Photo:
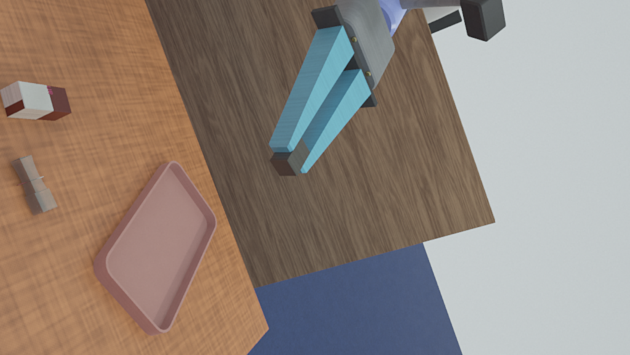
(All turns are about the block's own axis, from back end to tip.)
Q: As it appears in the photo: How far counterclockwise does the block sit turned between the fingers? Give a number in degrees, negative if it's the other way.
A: 1
